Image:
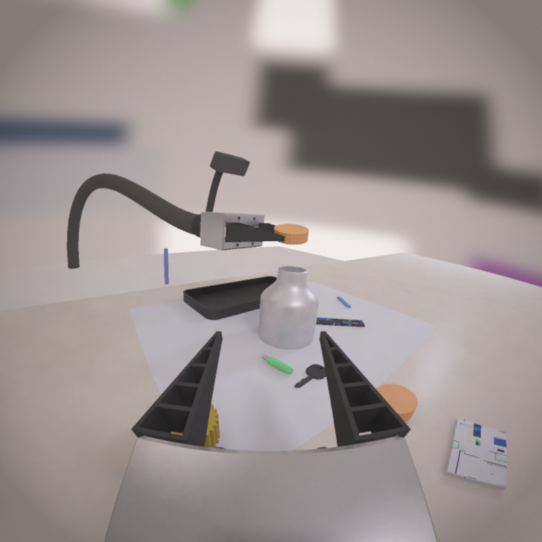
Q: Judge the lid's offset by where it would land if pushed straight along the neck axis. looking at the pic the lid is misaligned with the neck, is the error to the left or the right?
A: to the left

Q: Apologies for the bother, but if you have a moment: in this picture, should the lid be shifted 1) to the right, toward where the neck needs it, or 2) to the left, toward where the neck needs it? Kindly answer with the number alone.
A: 1

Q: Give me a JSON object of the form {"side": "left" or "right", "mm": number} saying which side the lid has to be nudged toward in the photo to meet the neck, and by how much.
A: {"side": "right", "mm": 6}

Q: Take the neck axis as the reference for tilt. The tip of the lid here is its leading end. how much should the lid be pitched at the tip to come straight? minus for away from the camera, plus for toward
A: +14°

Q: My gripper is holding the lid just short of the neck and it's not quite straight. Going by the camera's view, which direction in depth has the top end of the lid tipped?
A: Toward the camera
